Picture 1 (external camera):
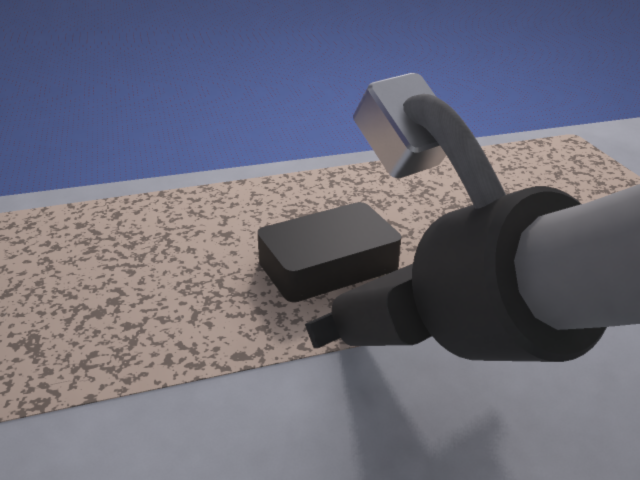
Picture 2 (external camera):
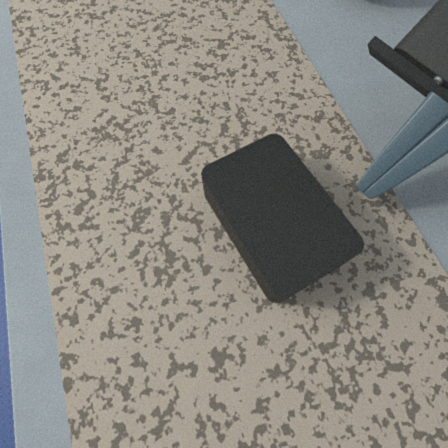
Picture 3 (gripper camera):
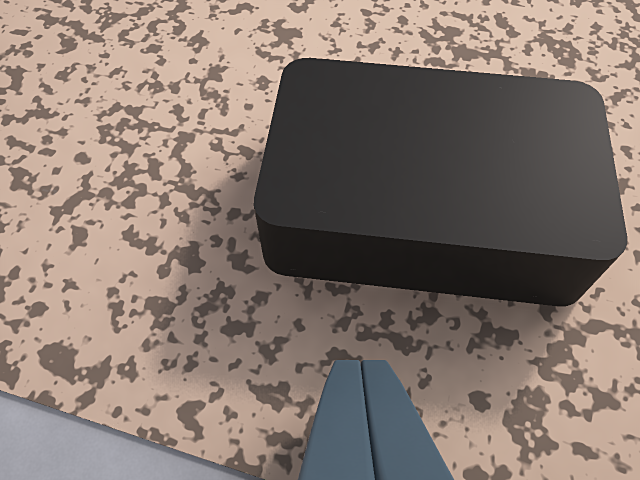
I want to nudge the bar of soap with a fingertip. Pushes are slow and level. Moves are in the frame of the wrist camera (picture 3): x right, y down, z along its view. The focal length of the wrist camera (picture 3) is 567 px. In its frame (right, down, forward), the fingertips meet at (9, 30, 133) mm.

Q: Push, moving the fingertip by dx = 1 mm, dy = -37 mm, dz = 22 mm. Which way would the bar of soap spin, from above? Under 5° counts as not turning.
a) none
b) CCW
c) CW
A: c

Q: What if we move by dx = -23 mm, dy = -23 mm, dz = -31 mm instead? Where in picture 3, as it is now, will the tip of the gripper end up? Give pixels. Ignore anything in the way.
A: (241, 279)
